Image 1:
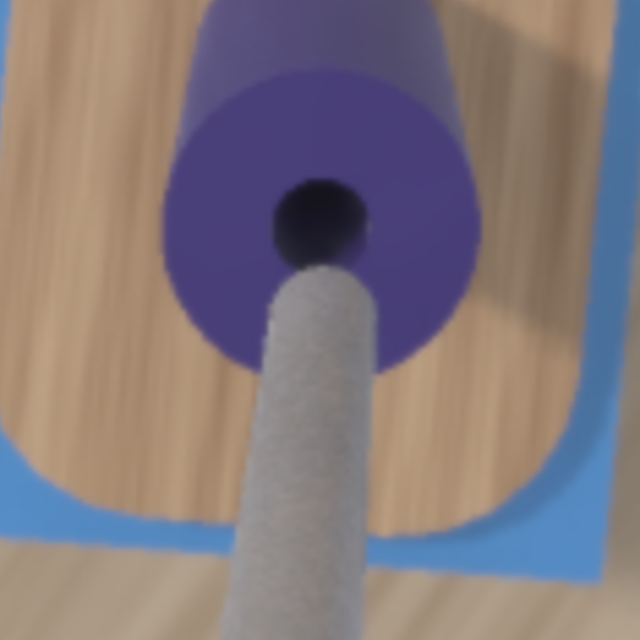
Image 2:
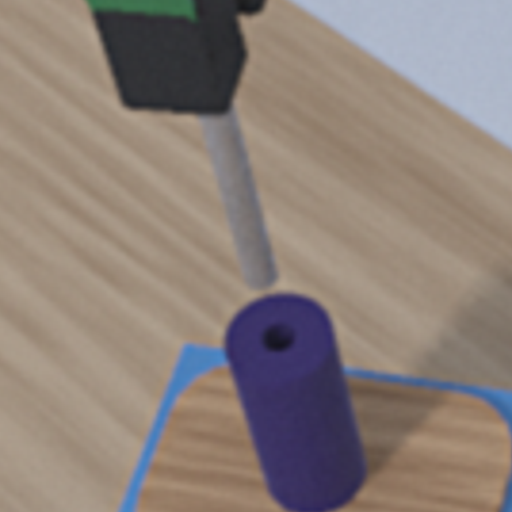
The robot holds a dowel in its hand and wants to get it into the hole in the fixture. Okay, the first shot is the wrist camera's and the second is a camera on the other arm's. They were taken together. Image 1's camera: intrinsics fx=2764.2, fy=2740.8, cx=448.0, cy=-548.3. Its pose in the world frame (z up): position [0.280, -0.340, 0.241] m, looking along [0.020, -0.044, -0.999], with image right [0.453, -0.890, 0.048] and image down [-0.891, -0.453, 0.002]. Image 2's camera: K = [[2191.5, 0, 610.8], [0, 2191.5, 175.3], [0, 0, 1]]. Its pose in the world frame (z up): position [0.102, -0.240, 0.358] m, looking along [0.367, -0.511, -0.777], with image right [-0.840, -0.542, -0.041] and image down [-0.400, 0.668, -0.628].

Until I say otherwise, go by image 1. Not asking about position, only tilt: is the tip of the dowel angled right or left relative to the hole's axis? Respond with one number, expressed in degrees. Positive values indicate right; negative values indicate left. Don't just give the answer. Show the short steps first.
Tip at (323, 319)
30 mm back along its center line: (292, 625)
If it were straight, that would be at (325, 605)
The difference has a component of 33.7 px left
At about 30.4 px/mm, that's 33.7 / 30.4 = 1.1 mm
Its back end leans asin(1.1 / 30) = 2° that way, so its tip points right
Answer: 2
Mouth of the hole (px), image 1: (321, 227)
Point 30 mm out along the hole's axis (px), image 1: (322, 449)
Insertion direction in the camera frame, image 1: [-0.05, 0.00, 1.00]
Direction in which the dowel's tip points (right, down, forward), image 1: [-0.01, -0.02, 1.00]
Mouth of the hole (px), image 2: (278, 337)
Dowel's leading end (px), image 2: (261, 276)
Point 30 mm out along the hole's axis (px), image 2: (242, 206)
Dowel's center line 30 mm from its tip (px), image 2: (224, 141)
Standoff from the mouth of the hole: 14.5 mm
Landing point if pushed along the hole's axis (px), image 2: (278, 337)
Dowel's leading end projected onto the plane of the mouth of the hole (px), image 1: (322, 225)
